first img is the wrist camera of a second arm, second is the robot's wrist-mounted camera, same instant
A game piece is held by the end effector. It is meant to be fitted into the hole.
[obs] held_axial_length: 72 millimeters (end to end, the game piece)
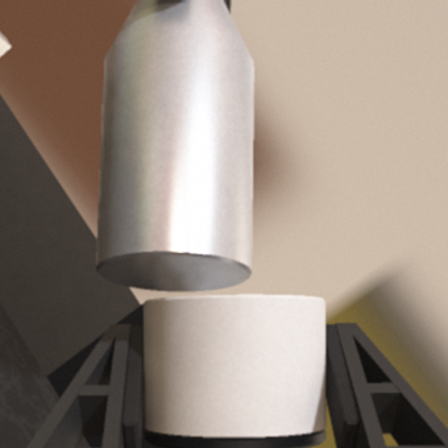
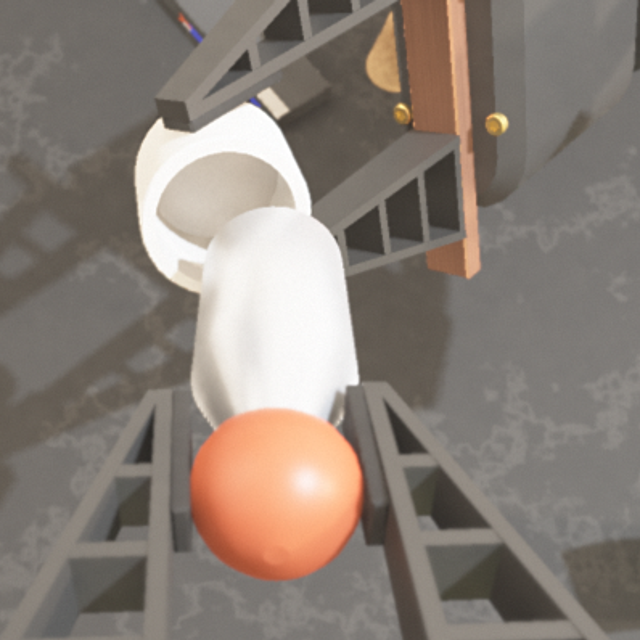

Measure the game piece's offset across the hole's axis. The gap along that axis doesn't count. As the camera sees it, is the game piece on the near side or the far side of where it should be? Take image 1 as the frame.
the near side
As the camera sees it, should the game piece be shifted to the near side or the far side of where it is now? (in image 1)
the far side
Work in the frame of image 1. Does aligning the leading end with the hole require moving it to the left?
No
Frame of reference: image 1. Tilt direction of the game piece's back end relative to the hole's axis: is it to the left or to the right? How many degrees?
2° right
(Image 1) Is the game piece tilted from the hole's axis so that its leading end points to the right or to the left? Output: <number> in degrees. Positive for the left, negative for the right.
2
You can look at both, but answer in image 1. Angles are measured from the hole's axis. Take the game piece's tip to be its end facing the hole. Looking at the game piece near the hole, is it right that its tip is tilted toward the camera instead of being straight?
Yes
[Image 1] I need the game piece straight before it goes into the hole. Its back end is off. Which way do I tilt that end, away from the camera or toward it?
Toward the camera.
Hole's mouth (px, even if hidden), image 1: (233, 300)
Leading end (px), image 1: (173, 275)
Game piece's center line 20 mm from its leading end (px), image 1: (176, 158)
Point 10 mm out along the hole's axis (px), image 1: (233, 242)
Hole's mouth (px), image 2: (226, 221)
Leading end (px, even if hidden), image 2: (272, 270)
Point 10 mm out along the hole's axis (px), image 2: (233, 246)
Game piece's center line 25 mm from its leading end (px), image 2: (273, 344)
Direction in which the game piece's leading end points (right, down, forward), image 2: [0.05, -0.62, 0.78]
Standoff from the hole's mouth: 4 mm
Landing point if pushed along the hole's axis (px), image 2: (269, 260)
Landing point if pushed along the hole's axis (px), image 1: (174, 298)
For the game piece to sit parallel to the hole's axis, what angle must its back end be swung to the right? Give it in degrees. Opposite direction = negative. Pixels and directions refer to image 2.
9
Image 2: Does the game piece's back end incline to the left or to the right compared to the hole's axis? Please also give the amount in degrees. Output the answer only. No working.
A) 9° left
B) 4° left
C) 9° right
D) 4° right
A
